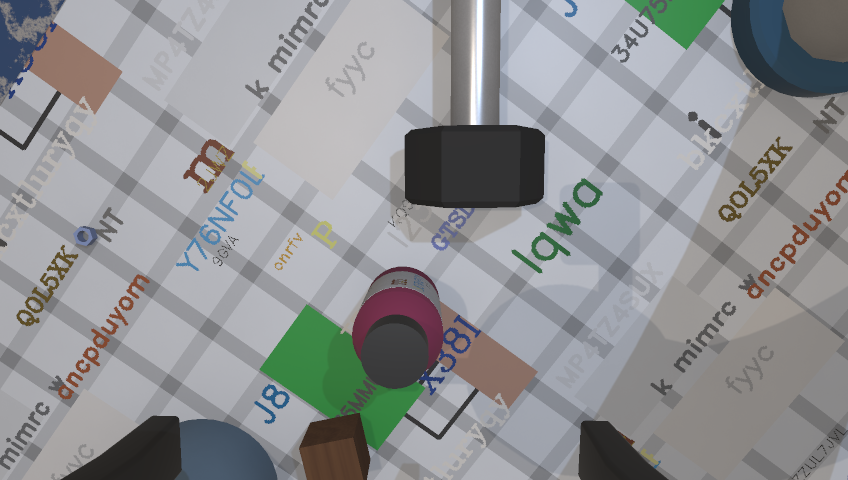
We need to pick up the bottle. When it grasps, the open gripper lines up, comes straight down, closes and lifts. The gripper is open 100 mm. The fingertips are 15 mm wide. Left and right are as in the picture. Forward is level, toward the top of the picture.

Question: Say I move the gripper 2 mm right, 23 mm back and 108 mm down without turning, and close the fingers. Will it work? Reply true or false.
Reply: false

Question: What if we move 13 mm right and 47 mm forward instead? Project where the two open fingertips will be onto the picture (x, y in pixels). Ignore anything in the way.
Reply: [222, 261] and [639, 266]

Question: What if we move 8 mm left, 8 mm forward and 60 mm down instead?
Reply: [232, 340] and [511, 343]

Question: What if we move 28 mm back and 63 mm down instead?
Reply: [260, 430] and [528, 433]
